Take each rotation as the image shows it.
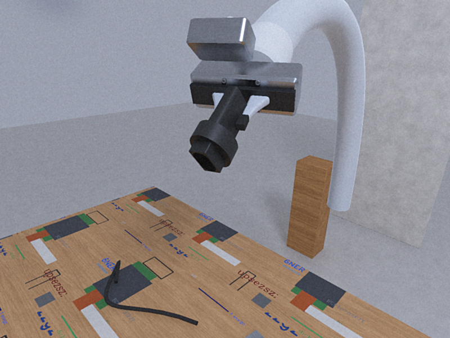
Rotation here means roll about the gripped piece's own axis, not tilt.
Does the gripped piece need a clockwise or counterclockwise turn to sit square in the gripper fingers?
clockwise
